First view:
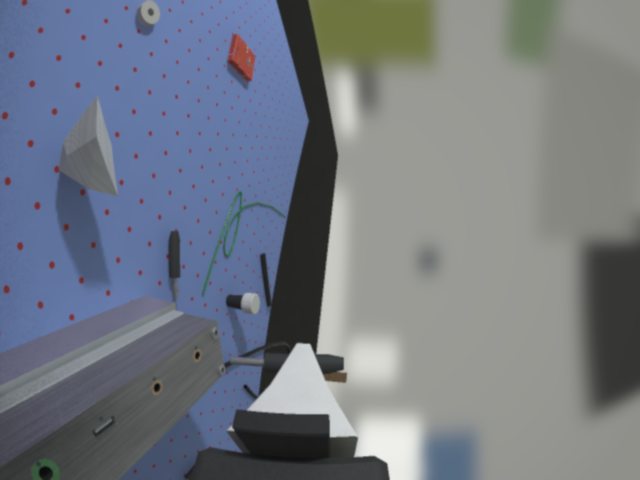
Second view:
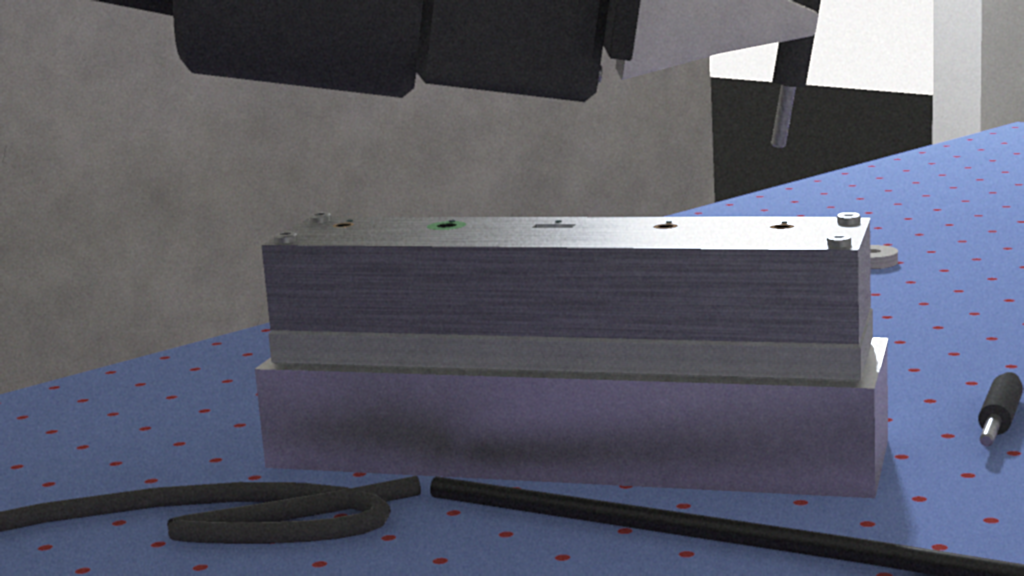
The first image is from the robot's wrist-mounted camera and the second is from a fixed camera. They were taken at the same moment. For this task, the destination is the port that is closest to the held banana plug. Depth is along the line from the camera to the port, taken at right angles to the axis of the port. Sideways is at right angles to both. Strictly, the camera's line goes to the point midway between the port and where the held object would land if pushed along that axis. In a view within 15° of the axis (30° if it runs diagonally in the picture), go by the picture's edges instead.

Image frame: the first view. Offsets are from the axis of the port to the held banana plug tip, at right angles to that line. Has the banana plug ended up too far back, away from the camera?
No

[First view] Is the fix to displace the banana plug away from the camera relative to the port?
Yes

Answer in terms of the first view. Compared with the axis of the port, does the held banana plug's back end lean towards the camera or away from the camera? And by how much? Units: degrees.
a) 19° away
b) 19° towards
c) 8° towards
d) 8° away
d

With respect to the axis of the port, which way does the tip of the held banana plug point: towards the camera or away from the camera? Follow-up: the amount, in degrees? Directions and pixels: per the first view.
Towards, 8°

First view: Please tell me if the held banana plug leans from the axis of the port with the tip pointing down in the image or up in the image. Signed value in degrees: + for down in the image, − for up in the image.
7
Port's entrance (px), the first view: (197, 355)
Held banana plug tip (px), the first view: (230, 360)
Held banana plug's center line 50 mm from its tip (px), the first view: (333, 363)
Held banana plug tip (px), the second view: (778, 146)
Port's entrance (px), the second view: (781, 226)
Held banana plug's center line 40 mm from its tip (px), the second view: (802, 4)
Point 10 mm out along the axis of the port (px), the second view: (781, 192)
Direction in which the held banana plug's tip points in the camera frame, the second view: [-0.12, 0.95, 0.29]
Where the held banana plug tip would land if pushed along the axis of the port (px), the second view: (779, 223)
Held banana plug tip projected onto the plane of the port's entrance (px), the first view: (195, 350)
